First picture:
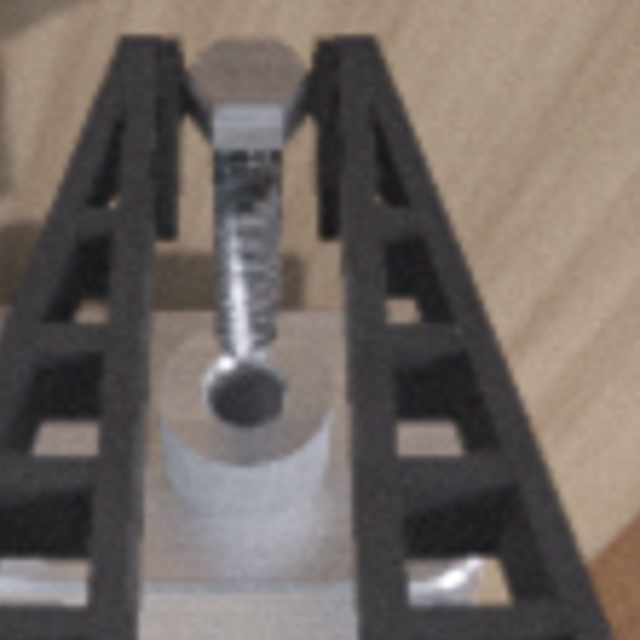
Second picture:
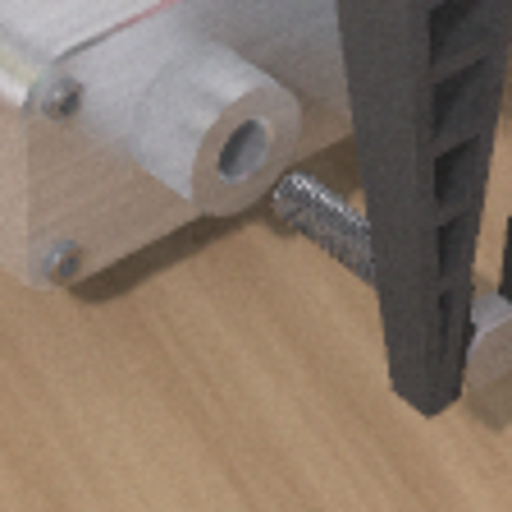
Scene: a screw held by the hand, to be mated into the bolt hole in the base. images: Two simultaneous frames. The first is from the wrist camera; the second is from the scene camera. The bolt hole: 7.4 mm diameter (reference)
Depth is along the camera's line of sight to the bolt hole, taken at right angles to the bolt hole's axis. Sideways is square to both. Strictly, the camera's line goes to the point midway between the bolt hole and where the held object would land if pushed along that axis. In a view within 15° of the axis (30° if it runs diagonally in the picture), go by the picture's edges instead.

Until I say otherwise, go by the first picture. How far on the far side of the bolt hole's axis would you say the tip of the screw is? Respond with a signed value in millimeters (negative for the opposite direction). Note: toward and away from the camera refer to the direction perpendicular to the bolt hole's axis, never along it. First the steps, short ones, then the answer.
The first picture: tip at [246, 335], bolt hole at [245, 391]
The second picture: tip at [290, 192], bolt hole at [245, 151]
Let g be the gap along the axis, d the offset away from the first picture's camera, and s the offset to the right in the first picture
s ≈ 0.1 mm
In the first picture it looks 5.2 mm out along the axis: 0.55 g + 0.84 d = 5.2
In the second picture it looks 6.9 mm out along the axis: 0.82 g + 0.43 d - 0.38 s = 6.9
Solving: g = 7.9 mm, d = 1.0 mm
=> 1.0
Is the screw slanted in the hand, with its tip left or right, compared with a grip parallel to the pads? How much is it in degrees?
0°
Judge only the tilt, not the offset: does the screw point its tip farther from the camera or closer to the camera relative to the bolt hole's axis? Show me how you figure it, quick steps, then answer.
Tip at [246, 335]
30 mm back along its center line: [247, 104]
If it were straight, that would be at [245, 116]
The difference has a component of 12.2 px farther from the camera
At about 9.21 px/mm, that's 12.2 / 9.21 = 1.3 mm
Its back end leans asin(1.3 / 30) = 2° that way, so its tip points closer to the camera
=> Closer
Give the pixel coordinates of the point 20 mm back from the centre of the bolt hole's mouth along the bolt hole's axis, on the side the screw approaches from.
[244, 265]
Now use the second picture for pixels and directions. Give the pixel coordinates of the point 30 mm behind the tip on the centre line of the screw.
[473, 334]
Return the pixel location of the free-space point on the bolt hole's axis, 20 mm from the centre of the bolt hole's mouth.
[365, 236]
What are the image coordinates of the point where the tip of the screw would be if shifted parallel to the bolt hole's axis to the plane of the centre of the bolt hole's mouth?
[244, 159]
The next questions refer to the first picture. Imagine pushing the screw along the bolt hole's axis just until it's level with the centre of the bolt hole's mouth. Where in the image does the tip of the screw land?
[246, 381]
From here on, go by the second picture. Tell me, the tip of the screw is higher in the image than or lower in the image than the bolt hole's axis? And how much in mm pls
Lower, 0.8 mm
